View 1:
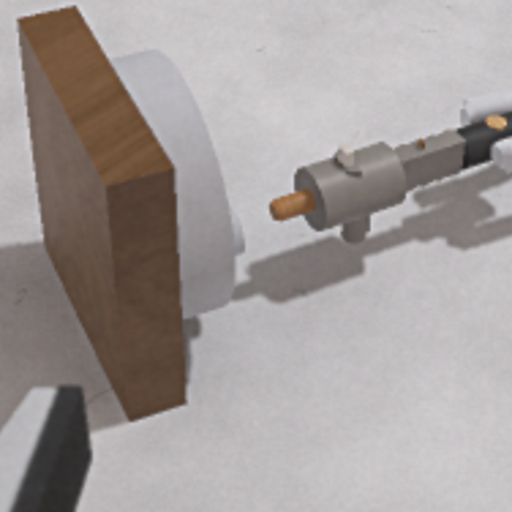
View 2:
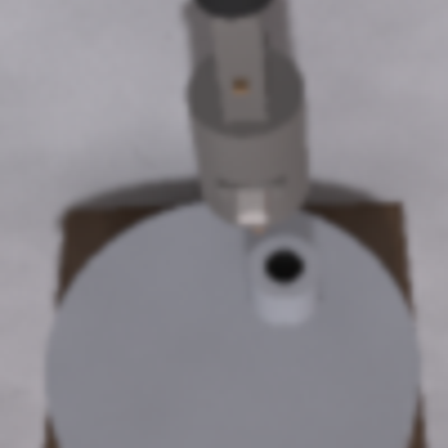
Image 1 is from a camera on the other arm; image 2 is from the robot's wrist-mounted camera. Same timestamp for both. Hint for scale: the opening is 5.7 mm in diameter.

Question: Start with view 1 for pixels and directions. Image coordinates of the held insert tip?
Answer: [273, 211]
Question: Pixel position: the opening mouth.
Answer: [234, 229]
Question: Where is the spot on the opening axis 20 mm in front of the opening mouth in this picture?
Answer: [318, 205]
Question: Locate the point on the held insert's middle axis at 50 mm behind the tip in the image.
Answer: [460, 149]
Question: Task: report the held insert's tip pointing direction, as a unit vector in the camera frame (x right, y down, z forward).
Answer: [-0.85, 0.26, -0.46]
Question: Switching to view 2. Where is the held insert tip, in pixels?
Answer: [258, 218]
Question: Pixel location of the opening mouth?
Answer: [284, 266]
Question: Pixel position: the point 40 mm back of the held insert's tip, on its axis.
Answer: [239, 38]
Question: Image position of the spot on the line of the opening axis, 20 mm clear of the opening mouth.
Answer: [284, 191]
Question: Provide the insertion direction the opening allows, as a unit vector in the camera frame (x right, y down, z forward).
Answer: [0.03, 0.61, 0.79]
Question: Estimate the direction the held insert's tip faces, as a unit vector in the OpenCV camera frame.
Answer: [0.08, 0.60, 0.79]
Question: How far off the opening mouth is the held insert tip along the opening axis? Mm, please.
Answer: 10.8 mm
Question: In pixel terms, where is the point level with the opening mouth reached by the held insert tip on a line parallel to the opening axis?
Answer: [259, 257]
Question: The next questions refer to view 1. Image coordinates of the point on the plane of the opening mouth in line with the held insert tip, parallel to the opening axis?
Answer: [228, 225]
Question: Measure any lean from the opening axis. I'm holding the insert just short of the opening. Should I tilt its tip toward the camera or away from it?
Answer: Away from the camera.
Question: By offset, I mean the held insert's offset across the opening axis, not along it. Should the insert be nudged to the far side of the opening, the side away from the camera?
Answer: No
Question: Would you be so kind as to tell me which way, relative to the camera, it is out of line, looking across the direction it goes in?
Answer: Away from the camera
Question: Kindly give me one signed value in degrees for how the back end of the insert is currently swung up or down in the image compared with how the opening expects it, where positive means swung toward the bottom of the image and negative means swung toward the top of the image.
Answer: -2°
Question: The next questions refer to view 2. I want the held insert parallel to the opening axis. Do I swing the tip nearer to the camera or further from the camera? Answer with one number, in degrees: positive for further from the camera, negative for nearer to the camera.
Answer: 0
